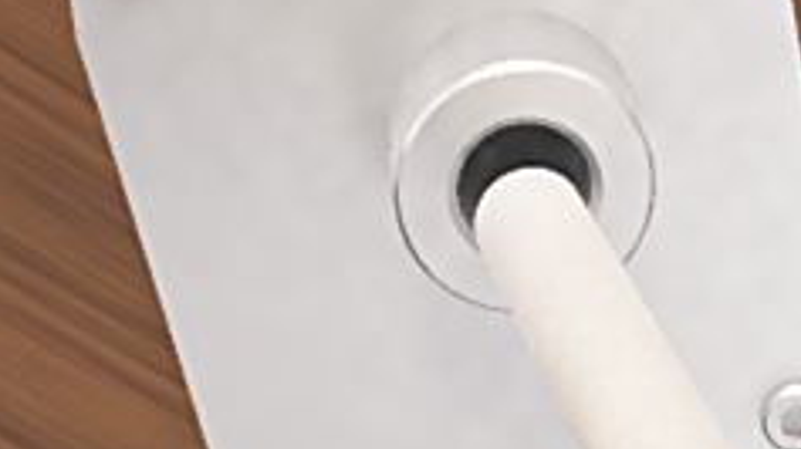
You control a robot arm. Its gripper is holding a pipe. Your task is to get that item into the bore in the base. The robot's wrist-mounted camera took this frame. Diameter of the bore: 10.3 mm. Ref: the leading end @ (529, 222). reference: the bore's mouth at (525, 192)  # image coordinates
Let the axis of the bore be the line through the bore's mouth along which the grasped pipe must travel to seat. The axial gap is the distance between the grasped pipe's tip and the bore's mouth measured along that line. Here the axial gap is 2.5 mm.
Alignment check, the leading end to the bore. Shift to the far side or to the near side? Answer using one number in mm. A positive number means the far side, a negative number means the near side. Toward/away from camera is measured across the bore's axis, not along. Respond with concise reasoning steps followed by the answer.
Leading end at (529, 222), bore at (525, 192)
Gap along the axis ≈ 2.5 mm
Pushed straight in, it lands at (527, 209)
Its miss has a component of 17.5 px to the far side
Scale that way ≈ 12.58 px/mm
Offset = 17.5 / 12.58 = 1.4 mm
=> -1.4
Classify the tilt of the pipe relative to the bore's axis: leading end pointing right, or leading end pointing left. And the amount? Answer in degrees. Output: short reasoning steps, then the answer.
Leading end at (529, 222)
30 mm back along its center line: (617, 381)
If it were straight, that would be at (561, 392)
The difference has a component of 56.2 px right
At about 15.31 px/mm, that's 56.2 / 15.31 = 3.7 mm
Its back end leans asin(3.7 / 30) = 7° that way, so its leading end points left
=> 7° left
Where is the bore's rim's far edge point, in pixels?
(537, 255)
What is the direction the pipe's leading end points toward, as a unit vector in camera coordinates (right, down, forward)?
[-0.16, -0.52, 0.84]
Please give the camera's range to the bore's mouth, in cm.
20.8 cm
